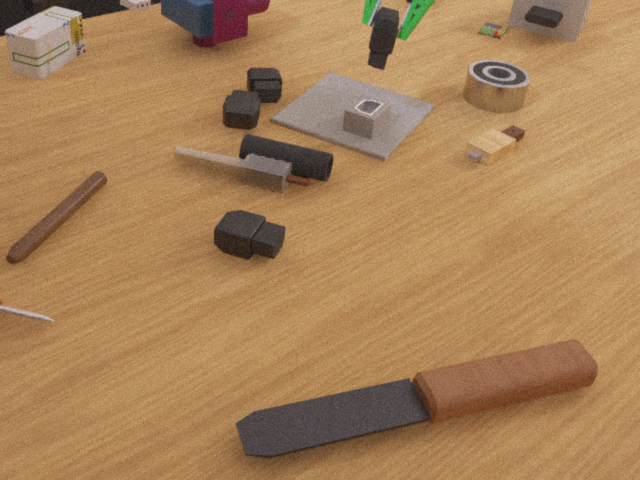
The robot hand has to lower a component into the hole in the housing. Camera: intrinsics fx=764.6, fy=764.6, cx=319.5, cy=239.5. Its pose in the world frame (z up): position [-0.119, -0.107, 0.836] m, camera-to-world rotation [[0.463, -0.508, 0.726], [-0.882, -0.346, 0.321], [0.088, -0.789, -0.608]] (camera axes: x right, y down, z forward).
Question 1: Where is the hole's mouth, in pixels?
(368, 106)

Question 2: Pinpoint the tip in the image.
(376, 62)

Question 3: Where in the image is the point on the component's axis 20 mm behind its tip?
(384, 31)

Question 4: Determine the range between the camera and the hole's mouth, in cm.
47.8 cm

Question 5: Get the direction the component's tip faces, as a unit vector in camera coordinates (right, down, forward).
[-0.20, 0.74, 0.64]

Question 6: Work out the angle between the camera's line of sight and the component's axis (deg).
64

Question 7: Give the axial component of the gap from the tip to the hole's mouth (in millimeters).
28.2

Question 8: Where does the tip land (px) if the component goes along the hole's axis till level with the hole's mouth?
(370, 104)

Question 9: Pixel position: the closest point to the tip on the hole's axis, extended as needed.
(374, 63)

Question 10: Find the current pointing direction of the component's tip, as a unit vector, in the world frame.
[0.00, 0.12, -0.99]

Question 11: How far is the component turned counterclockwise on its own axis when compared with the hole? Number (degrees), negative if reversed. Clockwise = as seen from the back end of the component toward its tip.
21

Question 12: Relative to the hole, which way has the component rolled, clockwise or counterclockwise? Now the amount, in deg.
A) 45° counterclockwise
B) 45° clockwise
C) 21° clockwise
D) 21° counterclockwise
D

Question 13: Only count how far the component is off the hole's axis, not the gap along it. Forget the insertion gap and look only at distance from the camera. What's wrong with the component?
Too far from the camera.

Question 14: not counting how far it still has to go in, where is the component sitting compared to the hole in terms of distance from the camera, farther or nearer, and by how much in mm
farther, 3.0 mm

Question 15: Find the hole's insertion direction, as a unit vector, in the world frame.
[0.00, 0.00, -1.00]

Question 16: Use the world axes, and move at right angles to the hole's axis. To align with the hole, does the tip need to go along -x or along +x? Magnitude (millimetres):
3.1 mm -x

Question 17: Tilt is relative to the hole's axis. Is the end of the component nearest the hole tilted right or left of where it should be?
left

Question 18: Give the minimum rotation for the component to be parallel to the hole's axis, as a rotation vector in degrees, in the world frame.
[-7, 0, 0]
